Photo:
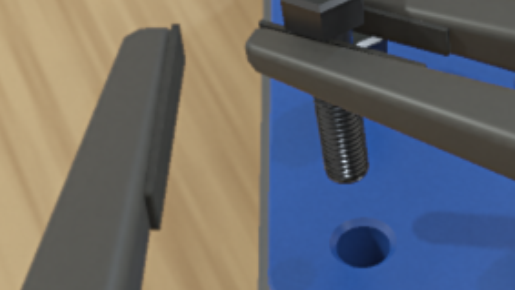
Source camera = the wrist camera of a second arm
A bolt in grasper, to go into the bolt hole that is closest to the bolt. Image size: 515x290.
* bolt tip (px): (347, 168)
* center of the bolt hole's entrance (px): (363, 242)
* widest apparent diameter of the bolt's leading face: 44 px
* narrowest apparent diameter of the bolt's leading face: 32 px
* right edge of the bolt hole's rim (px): (390, 241)
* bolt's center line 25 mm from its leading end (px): (327, 28)
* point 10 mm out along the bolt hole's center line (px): (361, 191)
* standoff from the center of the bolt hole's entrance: 10.6 mm
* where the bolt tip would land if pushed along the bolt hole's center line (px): (349, 222)

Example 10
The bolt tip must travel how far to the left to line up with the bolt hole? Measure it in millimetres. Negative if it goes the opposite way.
-1.7

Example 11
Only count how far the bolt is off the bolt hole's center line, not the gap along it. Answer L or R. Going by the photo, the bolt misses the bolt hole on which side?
L

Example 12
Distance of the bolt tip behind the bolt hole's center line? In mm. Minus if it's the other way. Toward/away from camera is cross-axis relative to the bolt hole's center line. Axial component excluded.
3.6

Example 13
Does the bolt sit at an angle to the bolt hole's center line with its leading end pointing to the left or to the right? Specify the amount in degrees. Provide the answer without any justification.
right, 4°

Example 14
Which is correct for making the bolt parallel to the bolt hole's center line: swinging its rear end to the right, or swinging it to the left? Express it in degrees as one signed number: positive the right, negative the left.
4

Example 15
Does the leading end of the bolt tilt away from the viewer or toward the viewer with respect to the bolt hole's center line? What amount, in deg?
away, 1°
